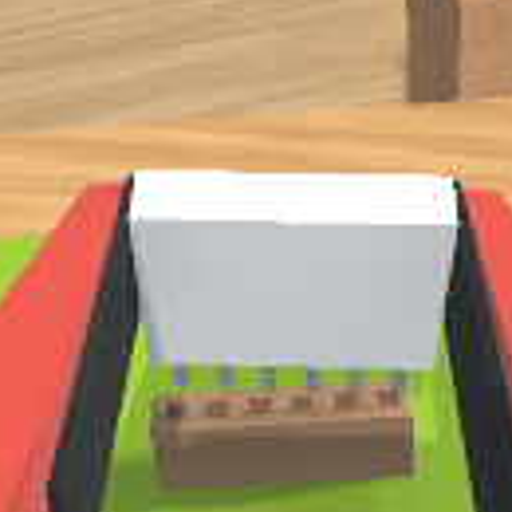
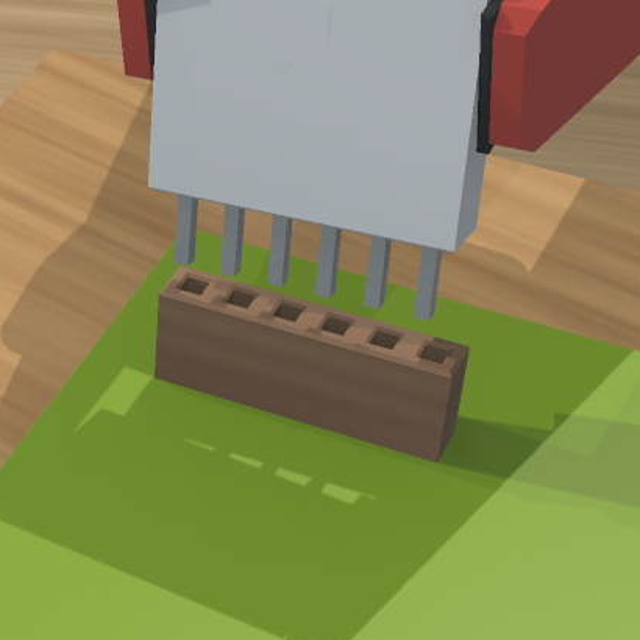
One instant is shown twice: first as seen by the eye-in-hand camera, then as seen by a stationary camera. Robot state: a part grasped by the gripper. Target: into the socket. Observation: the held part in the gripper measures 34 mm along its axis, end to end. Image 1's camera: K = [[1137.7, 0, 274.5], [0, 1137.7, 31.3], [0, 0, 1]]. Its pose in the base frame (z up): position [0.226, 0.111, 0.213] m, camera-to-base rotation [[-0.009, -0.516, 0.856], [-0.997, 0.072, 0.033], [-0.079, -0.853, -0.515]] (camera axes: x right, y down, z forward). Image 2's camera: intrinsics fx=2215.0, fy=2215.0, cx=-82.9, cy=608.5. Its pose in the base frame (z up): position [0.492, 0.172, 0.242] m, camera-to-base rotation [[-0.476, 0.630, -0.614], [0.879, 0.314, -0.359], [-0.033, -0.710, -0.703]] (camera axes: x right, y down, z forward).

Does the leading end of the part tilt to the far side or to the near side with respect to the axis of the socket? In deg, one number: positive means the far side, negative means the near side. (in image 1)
+11
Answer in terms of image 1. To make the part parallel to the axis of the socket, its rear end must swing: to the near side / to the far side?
Far side
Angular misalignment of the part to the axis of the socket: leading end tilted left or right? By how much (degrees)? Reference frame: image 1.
4° left
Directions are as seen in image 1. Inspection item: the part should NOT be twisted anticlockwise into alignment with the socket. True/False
False
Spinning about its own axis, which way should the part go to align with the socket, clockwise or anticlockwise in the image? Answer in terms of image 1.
It should go anticlockwise.
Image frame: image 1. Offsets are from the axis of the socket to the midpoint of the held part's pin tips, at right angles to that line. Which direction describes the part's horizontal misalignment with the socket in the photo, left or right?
Right
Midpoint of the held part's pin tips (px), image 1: (290, 383)
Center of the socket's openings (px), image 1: (279, 403)
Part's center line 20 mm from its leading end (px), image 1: (291, 281)
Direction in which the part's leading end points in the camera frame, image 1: [0.00, 0.74, 0.67]
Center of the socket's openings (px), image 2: (312, 317)
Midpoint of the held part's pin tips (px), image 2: (301, 288)
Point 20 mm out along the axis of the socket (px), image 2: (331, 145)
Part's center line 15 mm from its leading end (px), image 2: (314, 143)
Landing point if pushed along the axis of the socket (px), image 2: (298, 313)
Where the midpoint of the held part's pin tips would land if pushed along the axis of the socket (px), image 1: (292, 402)
